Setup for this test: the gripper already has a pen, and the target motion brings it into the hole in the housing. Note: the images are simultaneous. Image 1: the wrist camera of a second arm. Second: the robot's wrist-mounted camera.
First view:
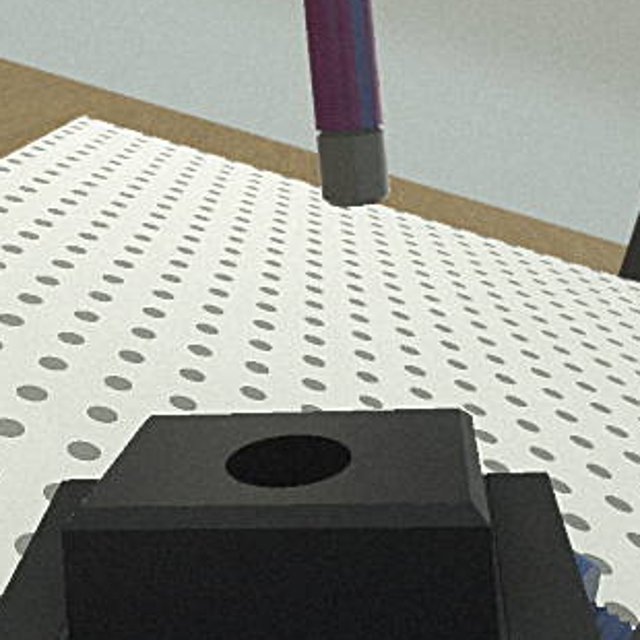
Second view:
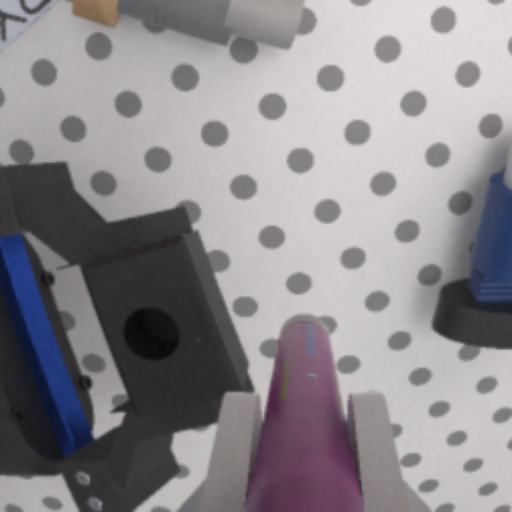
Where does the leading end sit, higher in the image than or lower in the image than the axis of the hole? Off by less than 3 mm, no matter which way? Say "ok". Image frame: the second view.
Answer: higher
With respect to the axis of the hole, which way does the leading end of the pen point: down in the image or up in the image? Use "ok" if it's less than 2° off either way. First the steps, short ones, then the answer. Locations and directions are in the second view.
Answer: Leading end at [304, 335]
50 mm back along its center line: [304, 411]
If it were straight, that would be at [312, 416]
The difference has a component of 4.5 px up in the image
At about 7.32 px/mm, that's 4.5 / 7.32 = 0.6 mm
Its back end leans asin(0.6 / 50) = 1° that way, so its leading end points down in the image
So: ok
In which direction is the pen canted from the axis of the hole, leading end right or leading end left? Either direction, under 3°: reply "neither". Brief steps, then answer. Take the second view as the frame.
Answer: Leading end at [304, 335]
50 mm back along its center line: [304, 411]
If it were straight, that would be at [312, 416]
The difference has a component of 8.6 px left
At about 8.43 px/mm, that's 8.6 / 8.43 = 1.0 mm
Its back end leans asin(1.0 / 50) = 1° that way, so its leading end points right
So: neither
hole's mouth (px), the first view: [288, 459]
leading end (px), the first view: [356, 202]
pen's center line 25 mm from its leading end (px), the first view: [339, 19]
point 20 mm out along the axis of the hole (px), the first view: [274, 259]
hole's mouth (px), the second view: [151, 334]
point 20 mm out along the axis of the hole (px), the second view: [131, 353]
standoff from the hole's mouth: 20.8 mm
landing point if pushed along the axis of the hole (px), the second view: [302, 316]
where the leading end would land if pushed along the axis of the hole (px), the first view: [368, 356]
